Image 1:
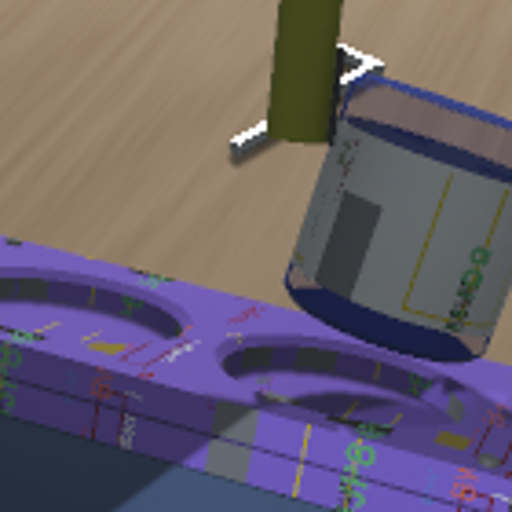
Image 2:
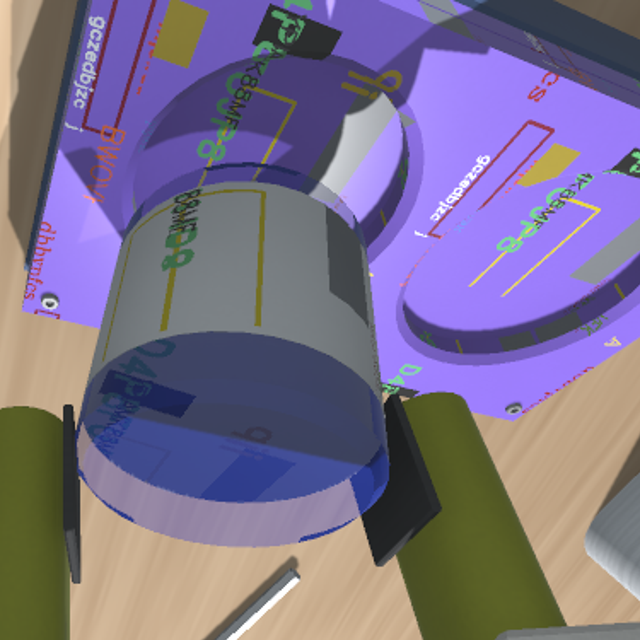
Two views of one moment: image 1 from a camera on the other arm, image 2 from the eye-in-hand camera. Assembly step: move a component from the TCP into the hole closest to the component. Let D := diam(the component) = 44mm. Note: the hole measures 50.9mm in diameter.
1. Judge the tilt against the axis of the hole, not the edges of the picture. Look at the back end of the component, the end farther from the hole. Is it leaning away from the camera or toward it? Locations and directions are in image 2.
Toward it

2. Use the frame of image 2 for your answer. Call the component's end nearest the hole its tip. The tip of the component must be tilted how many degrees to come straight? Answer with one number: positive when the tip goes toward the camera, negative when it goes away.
+3°

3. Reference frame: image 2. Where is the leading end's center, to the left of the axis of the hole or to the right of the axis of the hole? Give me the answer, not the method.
Left

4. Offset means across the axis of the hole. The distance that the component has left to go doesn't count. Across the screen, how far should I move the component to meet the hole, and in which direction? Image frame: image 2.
7 mm to the right

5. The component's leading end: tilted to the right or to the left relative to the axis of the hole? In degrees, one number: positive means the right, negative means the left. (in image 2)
7

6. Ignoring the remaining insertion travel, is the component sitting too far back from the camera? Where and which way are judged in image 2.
Yes.

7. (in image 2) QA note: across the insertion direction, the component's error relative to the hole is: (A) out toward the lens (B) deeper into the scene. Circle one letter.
B
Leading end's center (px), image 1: (381, 323)
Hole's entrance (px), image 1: (345, 376)
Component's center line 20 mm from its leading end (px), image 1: (414, 232)
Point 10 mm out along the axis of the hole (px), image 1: (355, 329)
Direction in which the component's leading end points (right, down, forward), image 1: [-0.32, 0.92, 0.24]
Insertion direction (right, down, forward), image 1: [-0.19, 0.95, 0.25]
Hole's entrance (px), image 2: (267, 205)
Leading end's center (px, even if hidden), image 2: (239, 265)
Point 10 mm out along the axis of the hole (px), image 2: (273, 241)
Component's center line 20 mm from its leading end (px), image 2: (233, 347)
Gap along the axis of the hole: 11 mm
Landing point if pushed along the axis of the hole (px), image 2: (234, 226)
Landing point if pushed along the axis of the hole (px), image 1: (370, 374)

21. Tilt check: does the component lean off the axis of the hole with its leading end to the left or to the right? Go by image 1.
Left

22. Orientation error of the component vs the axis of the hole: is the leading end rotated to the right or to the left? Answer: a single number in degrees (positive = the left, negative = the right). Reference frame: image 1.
8
